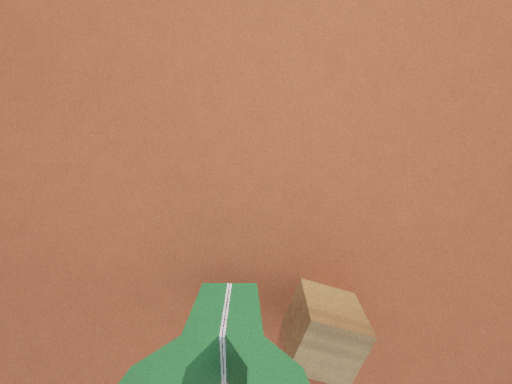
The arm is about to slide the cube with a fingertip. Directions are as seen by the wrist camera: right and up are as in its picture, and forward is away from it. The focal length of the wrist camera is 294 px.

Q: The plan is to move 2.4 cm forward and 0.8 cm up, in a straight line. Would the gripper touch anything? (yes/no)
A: yes
